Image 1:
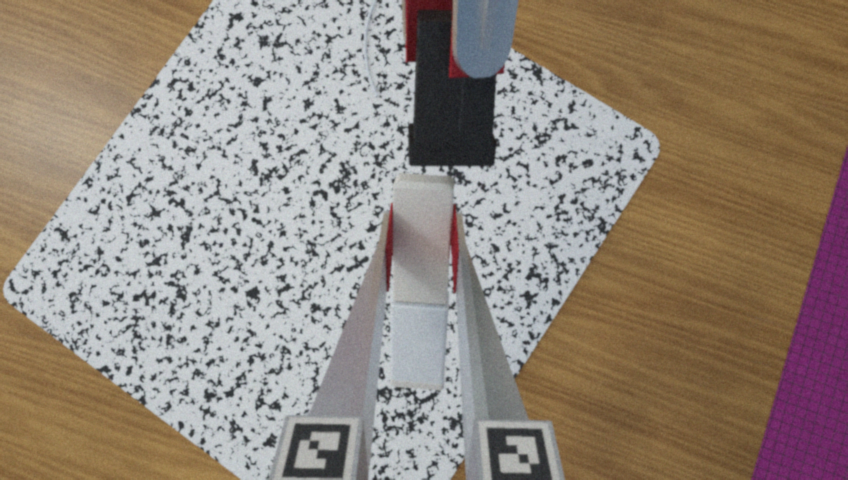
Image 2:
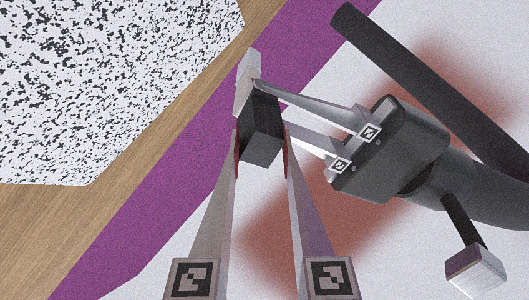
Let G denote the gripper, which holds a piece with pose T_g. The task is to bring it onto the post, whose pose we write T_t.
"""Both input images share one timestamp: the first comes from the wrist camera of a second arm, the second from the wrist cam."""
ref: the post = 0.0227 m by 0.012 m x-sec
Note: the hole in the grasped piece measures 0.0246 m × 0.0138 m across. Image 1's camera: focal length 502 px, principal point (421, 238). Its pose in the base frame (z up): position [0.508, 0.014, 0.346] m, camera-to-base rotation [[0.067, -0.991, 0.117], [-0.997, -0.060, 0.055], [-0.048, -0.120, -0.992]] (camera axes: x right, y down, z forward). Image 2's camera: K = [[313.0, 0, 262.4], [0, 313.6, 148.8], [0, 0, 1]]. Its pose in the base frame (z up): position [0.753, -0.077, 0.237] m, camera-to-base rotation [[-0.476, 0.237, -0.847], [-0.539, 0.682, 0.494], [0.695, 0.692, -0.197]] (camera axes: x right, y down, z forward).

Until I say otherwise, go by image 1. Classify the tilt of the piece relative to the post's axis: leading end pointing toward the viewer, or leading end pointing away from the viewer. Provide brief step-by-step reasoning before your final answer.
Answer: If it were straight, the piece would be seen about 71° from end-on
It's seen about 66° from end-on
Its tail end leans 71 - 66 = 5° toward the viewer, so its leading end points away from the viewer
=> away

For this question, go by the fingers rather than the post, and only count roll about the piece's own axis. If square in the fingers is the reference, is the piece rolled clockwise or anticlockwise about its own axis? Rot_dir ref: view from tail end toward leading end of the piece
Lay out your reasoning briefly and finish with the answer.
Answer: Across its leading end, its midline runs from (408, 155) to (491, 155)
Square in the fingers, that would run from (413, 163) to (484, 147)
So it's rolled about 26° clockwise
=> clockwise

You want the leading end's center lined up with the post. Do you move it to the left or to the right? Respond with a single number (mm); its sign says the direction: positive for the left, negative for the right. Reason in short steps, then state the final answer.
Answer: Leading end at (449, 155), post at (424, 178)
Gap along the axis ≈ 10.8 mm
Pushed straight on, it lands at (448, 183)
Its miss has a component of 24.0 px to the right
Scale that way ≈ 2.68 px/mm
Offset = 24.0 / 2.68 = 9.0 mm
=> 9.0

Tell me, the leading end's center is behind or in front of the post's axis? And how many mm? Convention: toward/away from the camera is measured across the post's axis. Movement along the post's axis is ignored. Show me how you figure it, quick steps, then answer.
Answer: Image 1: leading end at (449, 155), post at (424, 178)
Image 2: leading end at (256, 109), post at (246, 108)
Let g be the gap along the axis, d the offset away from image 1's camera, and s the offset to the right in image 1
s ≈ 9.0 mm
In image 1 it looks 8.5 mm out along the axis: 0.93 g + 0.36 d - 0.01 s = 8.5
In image 2 it looks 7.4 mm across the axis (right is positive): -0.9 d + 0.43 s = 7.4
Solving: g = 10.8 mm, d = -3.9 mm
=> 3.9 mm in front

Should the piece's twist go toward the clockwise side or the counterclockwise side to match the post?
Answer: clockwise

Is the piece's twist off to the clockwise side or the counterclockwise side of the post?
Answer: counterclockwise
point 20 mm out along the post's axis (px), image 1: (426, 126)
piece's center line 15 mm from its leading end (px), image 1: (451, 114)
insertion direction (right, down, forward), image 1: [-0.03, 0.88, 0.47]
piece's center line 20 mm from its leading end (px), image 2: (258, 125)
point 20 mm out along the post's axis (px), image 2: (245, 122)
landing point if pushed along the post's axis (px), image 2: (256, 101)
